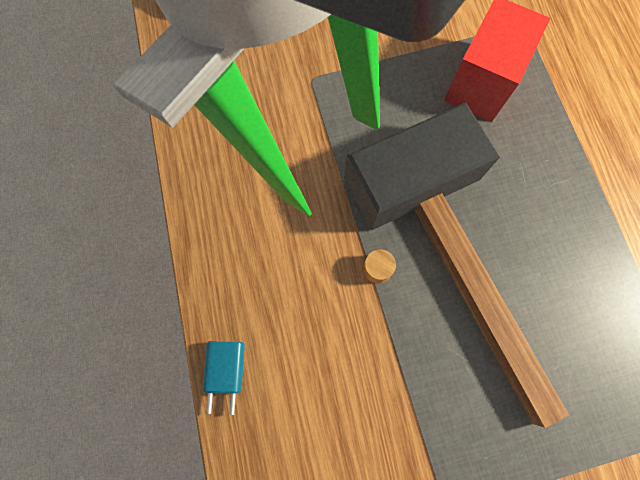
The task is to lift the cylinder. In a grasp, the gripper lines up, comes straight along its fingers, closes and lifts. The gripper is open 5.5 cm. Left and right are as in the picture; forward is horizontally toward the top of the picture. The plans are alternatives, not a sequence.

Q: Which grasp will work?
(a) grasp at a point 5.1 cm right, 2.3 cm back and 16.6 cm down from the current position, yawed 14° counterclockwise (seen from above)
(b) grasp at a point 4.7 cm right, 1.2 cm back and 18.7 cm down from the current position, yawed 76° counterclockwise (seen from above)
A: (b)

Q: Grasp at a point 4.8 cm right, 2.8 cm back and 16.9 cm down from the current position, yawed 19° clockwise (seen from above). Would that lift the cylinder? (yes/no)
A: no

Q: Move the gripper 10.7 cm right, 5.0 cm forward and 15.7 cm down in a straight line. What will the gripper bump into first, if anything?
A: The mallet

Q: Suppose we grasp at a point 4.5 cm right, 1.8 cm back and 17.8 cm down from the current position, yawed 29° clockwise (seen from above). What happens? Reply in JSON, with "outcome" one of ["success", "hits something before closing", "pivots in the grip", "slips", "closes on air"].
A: {"outcome": "success"}

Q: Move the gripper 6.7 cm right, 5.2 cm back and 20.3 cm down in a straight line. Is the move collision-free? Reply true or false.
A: false

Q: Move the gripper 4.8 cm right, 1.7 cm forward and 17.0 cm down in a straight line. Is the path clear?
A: No

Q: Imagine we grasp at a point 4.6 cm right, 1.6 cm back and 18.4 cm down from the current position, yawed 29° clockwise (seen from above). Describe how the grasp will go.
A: It's held firmly, and lifts cleanly.
